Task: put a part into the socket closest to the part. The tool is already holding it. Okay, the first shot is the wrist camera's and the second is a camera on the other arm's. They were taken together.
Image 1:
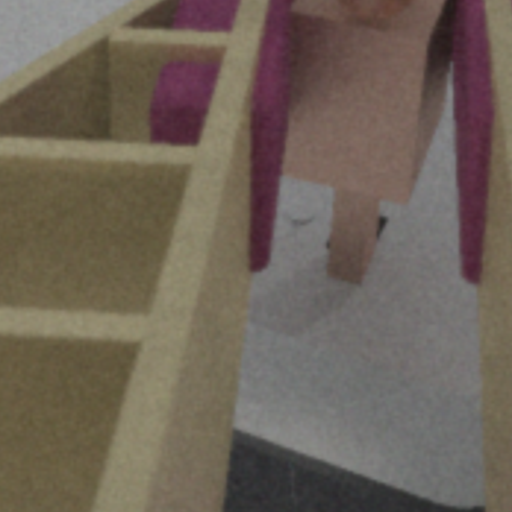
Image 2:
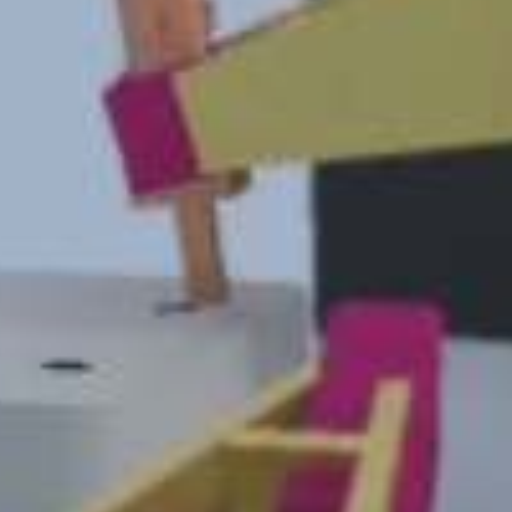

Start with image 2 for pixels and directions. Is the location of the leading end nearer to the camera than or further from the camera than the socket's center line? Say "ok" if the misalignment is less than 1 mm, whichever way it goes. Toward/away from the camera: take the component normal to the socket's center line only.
ok
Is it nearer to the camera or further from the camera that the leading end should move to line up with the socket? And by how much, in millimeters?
further, 0.5 mm
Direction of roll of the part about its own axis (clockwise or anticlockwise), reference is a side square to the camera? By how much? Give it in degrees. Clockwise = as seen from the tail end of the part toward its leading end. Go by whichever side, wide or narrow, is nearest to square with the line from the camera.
Can't tell exactly from this view: somewhere between 34° clockwise and 33° anticlockwise. A closer look or another angle would help.
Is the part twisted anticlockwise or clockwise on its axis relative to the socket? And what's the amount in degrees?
anticlockwise, 6°
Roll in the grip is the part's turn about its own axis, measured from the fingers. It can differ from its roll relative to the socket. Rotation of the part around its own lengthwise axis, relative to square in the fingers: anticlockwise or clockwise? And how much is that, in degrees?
clockwise, 13°
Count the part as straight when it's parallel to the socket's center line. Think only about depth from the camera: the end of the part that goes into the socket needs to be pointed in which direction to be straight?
Away from the camera
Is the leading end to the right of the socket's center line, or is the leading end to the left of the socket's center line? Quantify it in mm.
right, 3.5 mm
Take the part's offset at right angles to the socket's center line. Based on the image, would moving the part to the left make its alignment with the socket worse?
No
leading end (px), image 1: [350, 264]
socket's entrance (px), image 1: [357, 232]
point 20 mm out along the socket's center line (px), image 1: [364, 36]
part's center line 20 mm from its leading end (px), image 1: [373, 44]
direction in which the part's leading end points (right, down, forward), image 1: [-0.06, 0.84, 0.53]
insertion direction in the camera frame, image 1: [0.00, 0.77, 0.63]
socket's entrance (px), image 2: [178, 307]
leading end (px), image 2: [209, 303]
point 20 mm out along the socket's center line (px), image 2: [170, 126]
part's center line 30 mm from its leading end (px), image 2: [165, 31]
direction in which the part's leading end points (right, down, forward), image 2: [0.14, 0.97, 0.19]
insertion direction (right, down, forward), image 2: [0.01, 0.97, 0.23]
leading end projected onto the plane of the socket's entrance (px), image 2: [209, 307]
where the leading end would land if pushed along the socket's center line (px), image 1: [350, 268]
